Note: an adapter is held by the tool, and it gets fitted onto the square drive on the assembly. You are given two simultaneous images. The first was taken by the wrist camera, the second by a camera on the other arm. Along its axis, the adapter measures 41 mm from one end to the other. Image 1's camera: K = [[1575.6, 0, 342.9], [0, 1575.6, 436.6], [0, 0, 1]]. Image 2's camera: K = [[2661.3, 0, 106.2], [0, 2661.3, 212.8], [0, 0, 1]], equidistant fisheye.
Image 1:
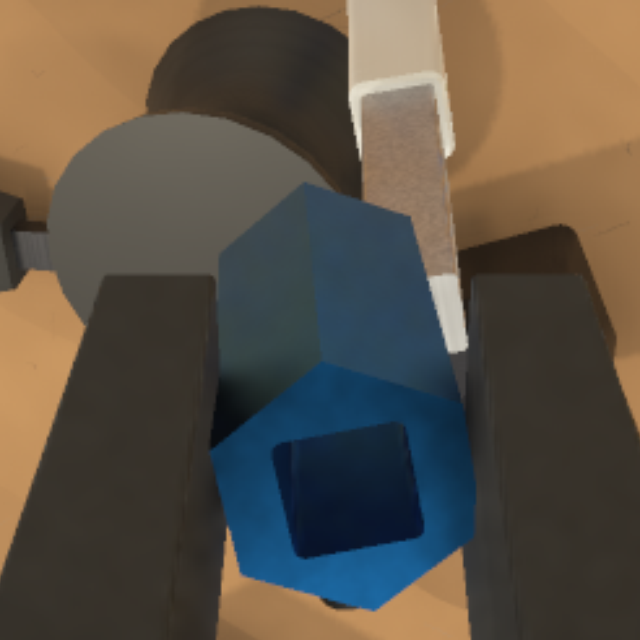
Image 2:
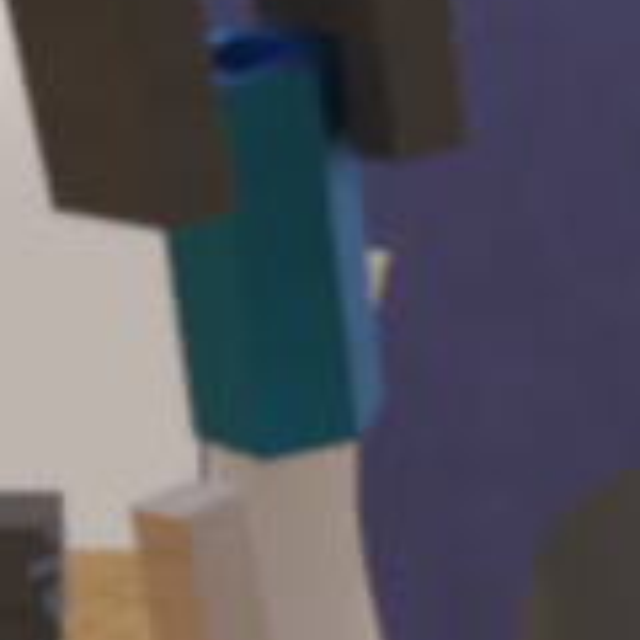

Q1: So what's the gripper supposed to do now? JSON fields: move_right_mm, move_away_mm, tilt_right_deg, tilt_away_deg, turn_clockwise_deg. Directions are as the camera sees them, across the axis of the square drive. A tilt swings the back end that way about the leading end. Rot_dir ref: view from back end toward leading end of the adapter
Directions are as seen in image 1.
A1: {"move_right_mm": 9.1, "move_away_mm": 8.9, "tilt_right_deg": -3, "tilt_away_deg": 9, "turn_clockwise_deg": 0}
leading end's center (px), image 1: [325, 285]
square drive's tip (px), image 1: [417, 319]
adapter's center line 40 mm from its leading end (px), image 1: [348, 483]
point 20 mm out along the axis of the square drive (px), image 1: [425, 433]
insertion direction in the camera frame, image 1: [0.00, -0.59, 0.81]
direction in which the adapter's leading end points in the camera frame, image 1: [-0.05, -0.45, 0.89]
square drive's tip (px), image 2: [186, 497]
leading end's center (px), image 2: [288, 419]
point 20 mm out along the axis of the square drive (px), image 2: [154, 322]
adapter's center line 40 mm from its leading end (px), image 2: [242, 66]
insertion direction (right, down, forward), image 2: [0.18, 0.97, 0.19]
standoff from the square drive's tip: 7.5 mm
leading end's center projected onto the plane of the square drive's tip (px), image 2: [300, 485]
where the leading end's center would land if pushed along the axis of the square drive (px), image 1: [325, 246]
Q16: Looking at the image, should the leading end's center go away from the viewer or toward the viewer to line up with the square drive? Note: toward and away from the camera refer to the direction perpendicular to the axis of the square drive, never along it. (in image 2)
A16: away
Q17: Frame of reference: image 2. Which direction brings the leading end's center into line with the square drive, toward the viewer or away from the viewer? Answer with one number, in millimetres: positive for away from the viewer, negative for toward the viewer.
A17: 2.9
